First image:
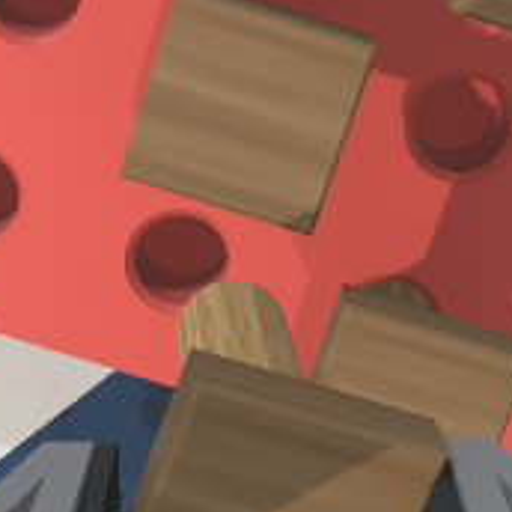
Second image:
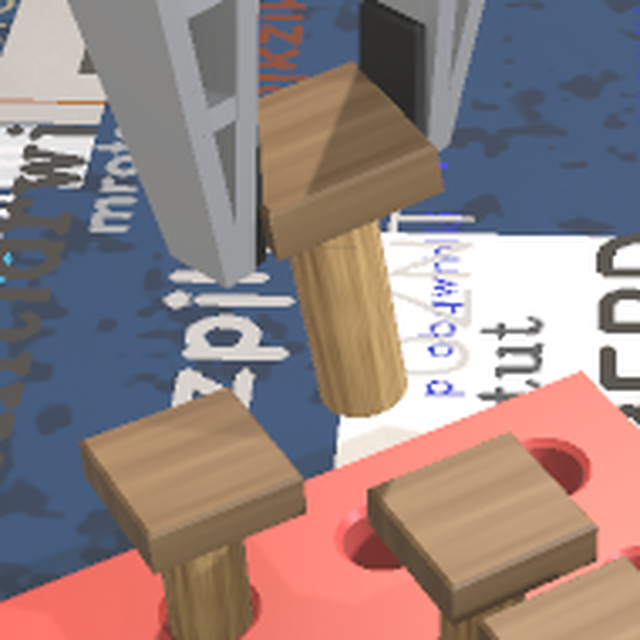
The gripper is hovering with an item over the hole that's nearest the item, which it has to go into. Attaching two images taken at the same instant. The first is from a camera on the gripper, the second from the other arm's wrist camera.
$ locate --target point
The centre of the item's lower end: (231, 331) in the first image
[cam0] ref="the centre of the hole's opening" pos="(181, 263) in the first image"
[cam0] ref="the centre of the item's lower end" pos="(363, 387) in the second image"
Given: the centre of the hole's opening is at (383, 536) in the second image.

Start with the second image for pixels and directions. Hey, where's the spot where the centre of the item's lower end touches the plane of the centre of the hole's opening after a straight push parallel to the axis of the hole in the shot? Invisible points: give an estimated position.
(373, 576)
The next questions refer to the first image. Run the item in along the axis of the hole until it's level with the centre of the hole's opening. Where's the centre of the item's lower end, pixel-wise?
(236, 229)
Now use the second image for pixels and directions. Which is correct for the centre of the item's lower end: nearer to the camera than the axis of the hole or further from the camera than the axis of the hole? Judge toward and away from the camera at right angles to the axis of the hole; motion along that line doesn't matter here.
Nearer
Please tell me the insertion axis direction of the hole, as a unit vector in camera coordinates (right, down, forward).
[-0.05, 0.75, 0.66]
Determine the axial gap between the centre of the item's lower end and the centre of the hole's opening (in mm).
32.4 mm
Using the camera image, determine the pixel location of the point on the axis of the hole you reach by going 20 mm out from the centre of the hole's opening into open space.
(378, 423)
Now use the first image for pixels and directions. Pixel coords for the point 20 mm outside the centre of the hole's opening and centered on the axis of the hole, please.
(171, 325)
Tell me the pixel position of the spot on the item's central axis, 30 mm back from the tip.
(266, 484)
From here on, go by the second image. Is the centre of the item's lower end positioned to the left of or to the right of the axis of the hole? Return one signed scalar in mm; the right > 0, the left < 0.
-1.6
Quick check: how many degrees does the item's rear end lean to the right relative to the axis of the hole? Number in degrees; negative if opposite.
-6.2
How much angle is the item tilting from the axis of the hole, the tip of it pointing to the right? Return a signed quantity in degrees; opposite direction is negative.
6.2
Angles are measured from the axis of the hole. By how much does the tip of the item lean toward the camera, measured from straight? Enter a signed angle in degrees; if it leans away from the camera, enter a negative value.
-2.7°
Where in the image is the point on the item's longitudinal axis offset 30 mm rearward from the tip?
(323, 191)
